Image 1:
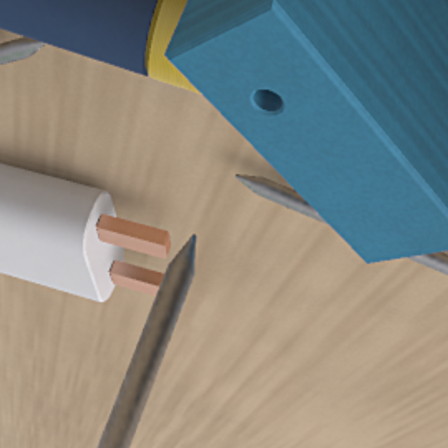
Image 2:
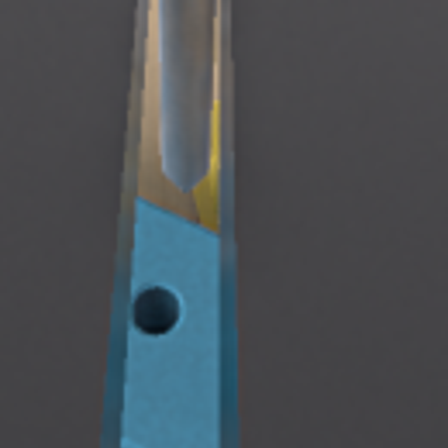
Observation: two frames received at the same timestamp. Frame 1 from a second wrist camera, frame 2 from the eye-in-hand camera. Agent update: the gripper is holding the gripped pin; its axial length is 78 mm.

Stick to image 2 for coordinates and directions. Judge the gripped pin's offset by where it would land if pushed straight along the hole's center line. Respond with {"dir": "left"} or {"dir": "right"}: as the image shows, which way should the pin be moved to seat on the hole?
{"dir": "left"}

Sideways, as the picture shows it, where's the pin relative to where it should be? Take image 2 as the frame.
Too far right

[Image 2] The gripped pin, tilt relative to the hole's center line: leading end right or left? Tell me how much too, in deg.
right, 1°

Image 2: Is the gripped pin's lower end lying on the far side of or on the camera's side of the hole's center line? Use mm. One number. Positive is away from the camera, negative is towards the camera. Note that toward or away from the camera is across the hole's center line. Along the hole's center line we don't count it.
1

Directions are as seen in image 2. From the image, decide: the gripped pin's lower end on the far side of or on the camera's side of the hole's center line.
far side

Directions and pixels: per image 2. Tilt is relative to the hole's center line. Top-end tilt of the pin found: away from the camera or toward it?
The top end is tilted 4° toward the camera.
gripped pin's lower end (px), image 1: (194, 235)
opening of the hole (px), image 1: (267, 102)
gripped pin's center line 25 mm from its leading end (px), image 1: (130, 404)
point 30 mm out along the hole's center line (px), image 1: (188, 294)
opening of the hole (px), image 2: (156, 309)
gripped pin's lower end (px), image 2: (185, 189)
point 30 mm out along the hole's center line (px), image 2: (158, 151)
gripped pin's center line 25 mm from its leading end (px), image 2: (187, 48)
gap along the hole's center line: 22 mm
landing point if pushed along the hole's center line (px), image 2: (181, 299)
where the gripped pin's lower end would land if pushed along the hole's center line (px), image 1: (250, 98)
